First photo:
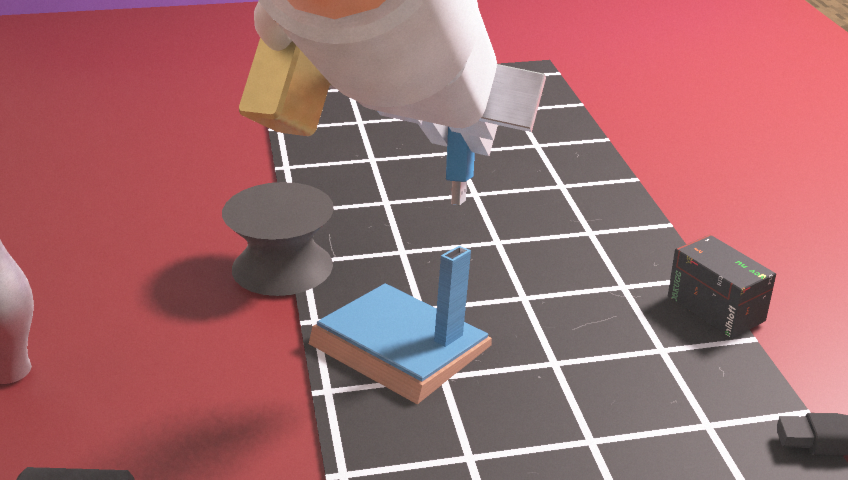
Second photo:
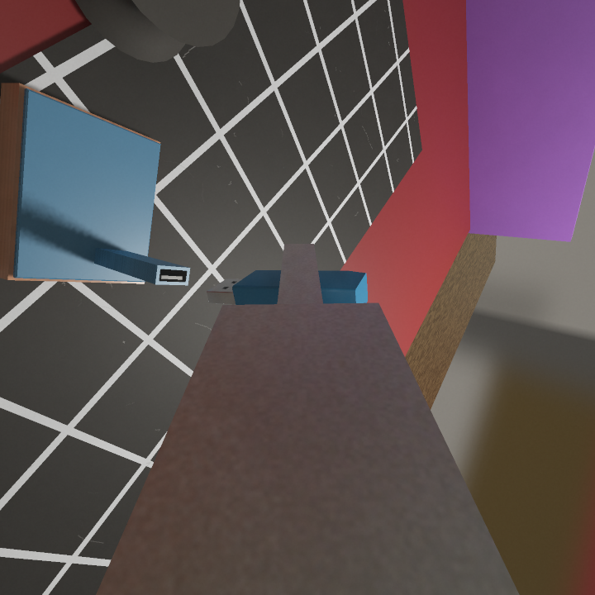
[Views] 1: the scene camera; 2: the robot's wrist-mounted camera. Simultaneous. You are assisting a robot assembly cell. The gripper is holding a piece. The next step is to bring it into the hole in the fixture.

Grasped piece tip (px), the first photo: (458, 202)
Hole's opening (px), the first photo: (456, 253)
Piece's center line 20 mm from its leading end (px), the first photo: (460, 162)
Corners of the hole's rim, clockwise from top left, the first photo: (444, 255), (459, 247), (467, 250), (452, 259)
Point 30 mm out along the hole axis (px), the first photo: (460, 199)
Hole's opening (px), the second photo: (173, 275)
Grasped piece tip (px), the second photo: (217, 290)
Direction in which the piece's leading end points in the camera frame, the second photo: [-0.91, -0.04, 0.41]
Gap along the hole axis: 29.1 mm
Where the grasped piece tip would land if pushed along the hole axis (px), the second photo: (169, 275)
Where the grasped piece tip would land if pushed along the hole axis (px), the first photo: (453, 254)

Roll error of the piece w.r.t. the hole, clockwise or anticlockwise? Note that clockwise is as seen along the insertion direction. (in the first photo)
Anticlockwise

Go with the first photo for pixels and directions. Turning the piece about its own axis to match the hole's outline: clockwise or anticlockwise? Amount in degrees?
Clockwise, 22 degrees

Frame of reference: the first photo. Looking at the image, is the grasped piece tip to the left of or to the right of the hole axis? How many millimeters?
Left, 1.0 mm

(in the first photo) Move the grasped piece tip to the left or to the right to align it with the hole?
Right

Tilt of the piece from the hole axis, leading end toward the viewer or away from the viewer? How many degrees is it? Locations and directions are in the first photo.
Toward, 15 degrees

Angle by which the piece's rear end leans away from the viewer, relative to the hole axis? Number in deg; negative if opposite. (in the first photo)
+15

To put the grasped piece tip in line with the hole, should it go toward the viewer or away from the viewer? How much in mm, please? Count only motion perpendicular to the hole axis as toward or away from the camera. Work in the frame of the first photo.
Away, 1.6 mm

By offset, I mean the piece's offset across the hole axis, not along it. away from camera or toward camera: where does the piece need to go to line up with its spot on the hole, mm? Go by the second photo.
away from camera, 1.8 mm

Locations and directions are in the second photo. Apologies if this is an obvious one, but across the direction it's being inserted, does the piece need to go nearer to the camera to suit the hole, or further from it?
further
